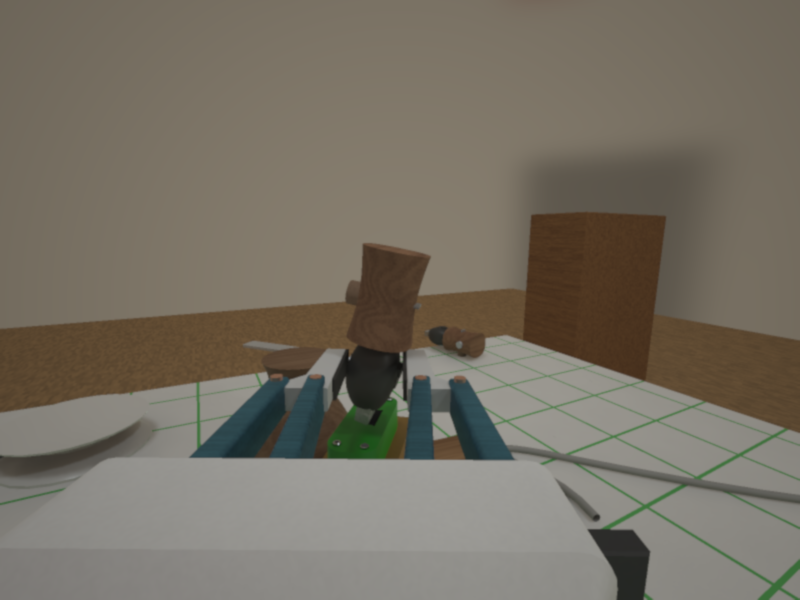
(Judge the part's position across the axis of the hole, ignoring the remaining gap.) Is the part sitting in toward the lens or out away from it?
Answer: in
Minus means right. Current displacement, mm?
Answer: 4 mm
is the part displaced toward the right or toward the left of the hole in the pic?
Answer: toward the left
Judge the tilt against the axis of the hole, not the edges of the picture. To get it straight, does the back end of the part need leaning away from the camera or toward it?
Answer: Away from the camera
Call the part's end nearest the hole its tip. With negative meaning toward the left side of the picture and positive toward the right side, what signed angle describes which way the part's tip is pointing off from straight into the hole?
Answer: -11°
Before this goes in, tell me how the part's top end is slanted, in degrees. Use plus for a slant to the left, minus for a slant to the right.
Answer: -11°
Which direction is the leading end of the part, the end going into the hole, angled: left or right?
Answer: left
